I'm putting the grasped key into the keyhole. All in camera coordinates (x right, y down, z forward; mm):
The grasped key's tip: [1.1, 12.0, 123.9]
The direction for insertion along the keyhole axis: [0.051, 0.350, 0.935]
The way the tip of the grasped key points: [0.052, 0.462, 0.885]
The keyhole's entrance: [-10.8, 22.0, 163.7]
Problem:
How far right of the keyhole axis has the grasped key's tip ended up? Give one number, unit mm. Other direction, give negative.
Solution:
14
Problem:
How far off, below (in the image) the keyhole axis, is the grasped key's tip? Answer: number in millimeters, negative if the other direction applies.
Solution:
5
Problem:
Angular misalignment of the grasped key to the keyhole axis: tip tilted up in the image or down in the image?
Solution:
Down
